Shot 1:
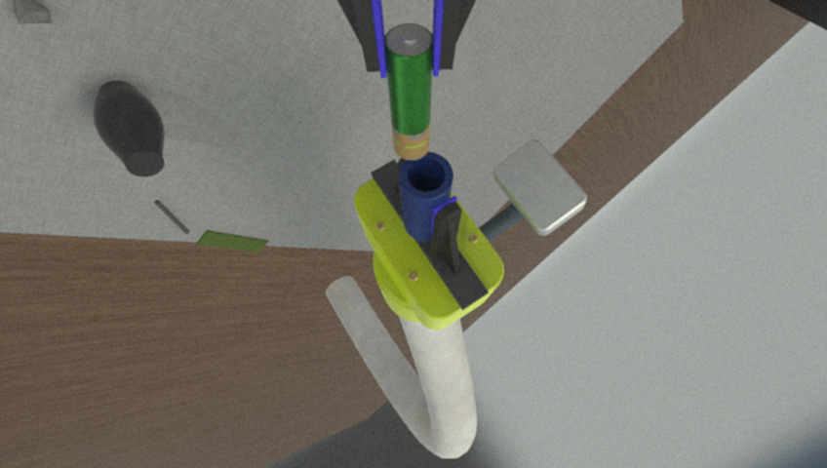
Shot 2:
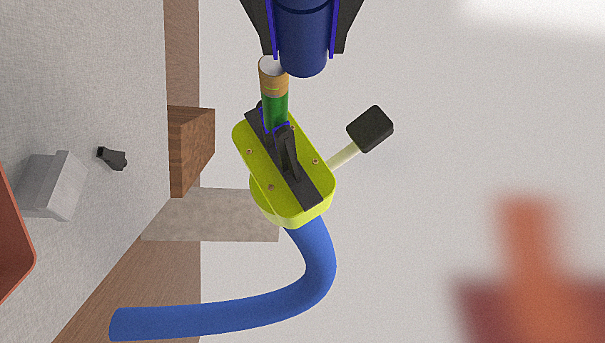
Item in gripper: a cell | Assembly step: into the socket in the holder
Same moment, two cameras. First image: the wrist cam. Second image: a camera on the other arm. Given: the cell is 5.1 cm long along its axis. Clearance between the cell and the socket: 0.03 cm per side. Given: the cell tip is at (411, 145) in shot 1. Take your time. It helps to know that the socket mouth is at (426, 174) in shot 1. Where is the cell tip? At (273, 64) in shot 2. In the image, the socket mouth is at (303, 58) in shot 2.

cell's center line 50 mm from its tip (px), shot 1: (408, 39)
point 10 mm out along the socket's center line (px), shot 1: (426, 162)
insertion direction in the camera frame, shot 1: [0.01, 0.33, 0.94]
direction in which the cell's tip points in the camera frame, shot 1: [0.01, 0.41, 0.91]
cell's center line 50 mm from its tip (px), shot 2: (275, 123)
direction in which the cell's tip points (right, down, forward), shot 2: [0.06, -0.39, -0.92]
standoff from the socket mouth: 1 mm
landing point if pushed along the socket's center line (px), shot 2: (273, 62)
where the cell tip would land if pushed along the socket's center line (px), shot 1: (411, 147)
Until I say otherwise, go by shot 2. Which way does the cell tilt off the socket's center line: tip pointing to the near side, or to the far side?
far side
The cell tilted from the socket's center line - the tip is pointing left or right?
right
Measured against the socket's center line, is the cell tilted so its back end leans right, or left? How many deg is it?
left, 4°
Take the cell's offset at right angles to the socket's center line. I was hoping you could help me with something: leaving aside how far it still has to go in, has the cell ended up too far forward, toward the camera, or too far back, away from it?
forward
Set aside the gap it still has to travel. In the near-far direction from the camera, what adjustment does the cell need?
Move it farther from the camera.
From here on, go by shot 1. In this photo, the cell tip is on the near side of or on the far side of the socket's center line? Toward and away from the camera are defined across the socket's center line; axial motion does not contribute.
far side
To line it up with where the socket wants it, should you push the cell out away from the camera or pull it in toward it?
Pull in
